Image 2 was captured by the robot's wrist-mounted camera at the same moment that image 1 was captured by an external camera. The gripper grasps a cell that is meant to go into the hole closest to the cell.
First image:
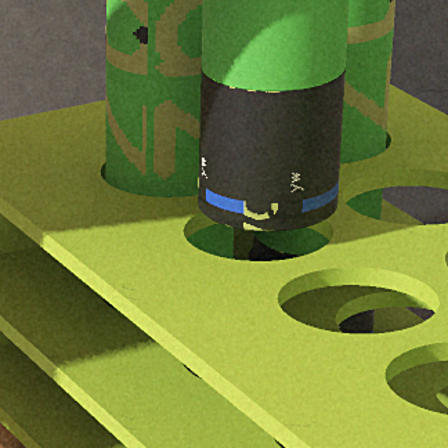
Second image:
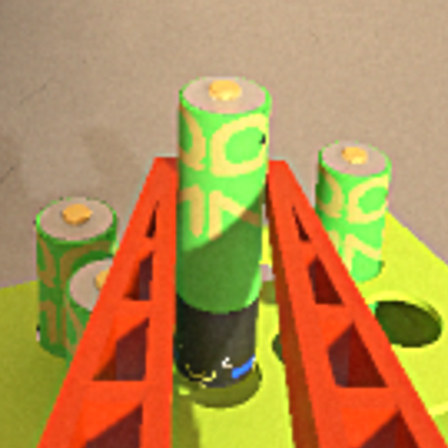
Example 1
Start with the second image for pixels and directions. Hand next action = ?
Shift the cell 1 mm right and 1 mm to the near side. Then guide it straight in.
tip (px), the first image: [267, 206]
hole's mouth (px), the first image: [258, 231]
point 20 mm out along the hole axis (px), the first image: [265, 46]
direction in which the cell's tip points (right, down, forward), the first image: [0.06, 0.86, 0.51]
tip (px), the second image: [214, 357]
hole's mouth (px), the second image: [217, 373]
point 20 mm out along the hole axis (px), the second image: [221, 275]
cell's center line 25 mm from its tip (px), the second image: [219, 233]
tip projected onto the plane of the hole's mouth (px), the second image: [213, 369]
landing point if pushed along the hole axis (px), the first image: [266, 228]
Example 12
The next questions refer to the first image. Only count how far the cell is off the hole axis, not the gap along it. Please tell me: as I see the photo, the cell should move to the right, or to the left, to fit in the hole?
To the left
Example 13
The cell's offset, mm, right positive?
1 mm
